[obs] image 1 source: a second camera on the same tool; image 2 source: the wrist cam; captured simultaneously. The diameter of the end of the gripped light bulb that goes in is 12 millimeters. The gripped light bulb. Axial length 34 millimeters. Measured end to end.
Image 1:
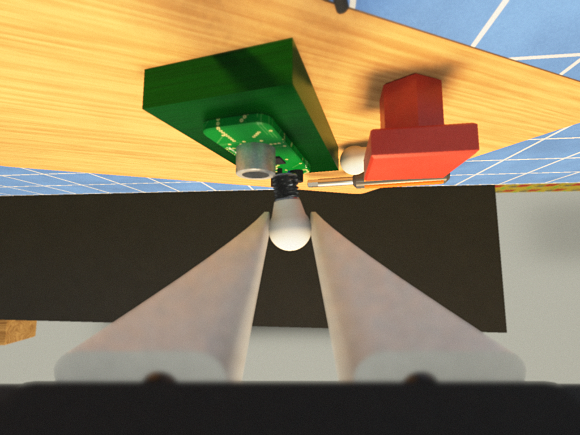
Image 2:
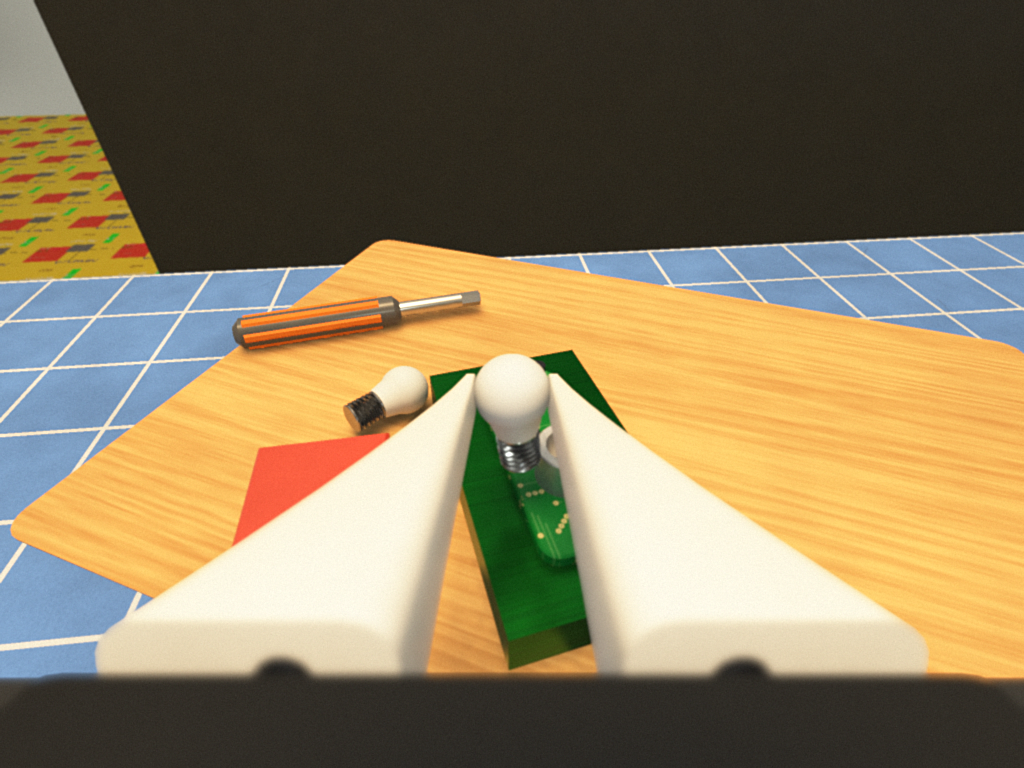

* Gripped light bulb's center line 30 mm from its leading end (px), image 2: (509, 375)
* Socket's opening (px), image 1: (255, 175)
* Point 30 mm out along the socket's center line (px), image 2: (575, 363)

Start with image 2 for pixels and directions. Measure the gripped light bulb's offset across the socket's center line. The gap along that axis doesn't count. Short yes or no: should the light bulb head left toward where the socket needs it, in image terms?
No

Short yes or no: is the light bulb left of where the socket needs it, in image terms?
Yes
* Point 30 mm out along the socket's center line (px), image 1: (254, 236)
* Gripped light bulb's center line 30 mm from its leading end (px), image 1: (291, 240)
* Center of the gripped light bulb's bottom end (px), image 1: (284, 175)
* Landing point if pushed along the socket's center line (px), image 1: (284, 170)
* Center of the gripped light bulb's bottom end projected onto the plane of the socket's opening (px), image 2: (520, 463)
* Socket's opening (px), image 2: (568, 444)

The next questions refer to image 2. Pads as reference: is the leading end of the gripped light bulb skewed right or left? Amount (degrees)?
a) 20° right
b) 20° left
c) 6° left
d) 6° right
d

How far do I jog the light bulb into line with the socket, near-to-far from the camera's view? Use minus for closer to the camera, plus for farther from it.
+9.0 mm
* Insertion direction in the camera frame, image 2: [0.00, 0.77, 0.63]
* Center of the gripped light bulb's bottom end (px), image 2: (520, 458)
